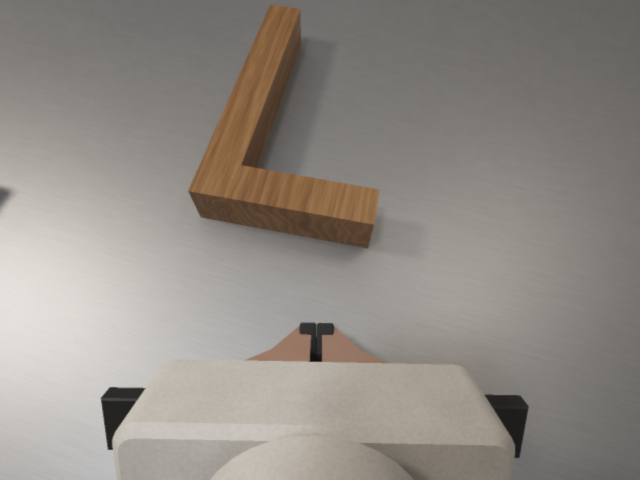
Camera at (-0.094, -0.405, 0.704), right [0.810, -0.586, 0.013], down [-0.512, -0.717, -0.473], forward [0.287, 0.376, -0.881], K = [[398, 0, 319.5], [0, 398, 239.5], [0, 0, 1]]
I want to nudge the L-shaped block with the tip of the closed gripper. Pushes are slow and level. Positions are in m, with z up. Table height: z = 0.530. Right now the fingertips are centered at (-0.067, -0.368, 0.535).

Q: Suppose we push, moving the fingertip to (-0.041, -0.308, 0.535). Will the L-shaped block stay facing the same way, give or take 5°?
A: Yes.
